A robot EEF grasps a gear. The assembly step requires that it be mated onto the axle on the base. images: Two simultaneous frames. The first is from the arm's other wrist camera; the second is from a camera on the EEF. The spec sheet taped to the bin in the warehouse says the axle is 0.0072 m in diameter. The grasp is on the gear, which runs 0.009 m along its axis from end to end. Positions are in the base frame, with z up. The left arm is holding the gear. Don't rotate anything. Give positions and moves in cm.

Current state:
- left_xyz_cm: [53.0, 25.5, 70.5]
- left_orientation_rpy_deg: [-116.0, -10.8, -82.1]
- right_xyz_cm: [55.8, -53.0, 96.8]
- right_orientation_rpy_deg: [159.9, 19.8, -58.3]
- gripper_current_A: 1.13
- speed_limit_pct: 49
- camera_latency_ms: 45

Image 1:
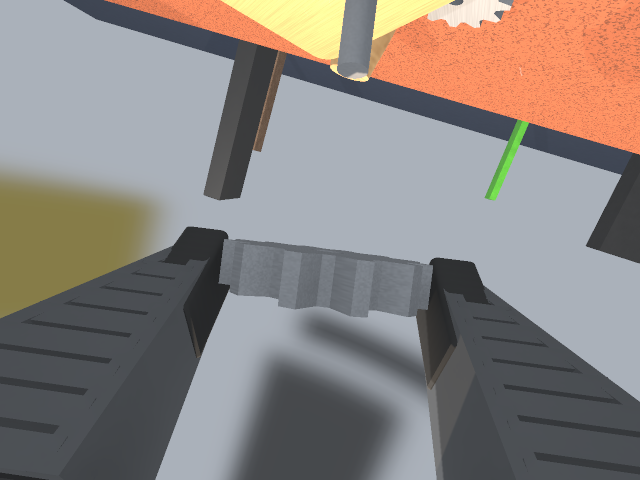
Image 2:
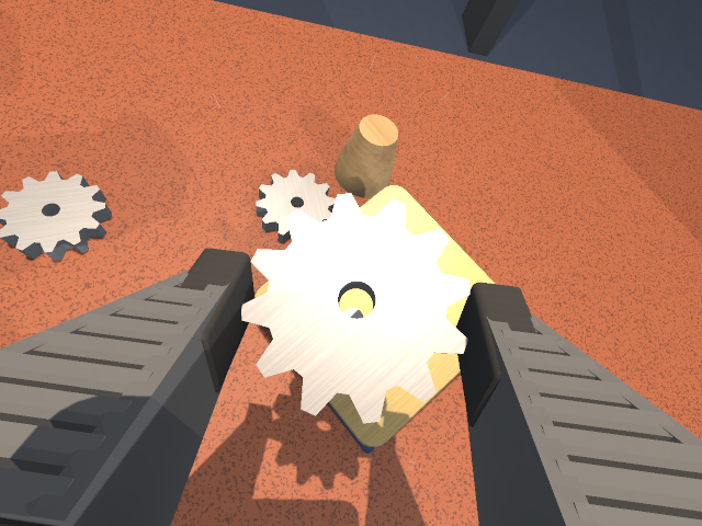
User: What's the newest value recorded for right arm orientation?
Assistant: [159.9, 19.8, -58.3]
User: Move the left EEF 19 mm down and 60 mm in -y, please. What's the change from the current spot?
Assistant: [0.0, -6.0, -1.9]
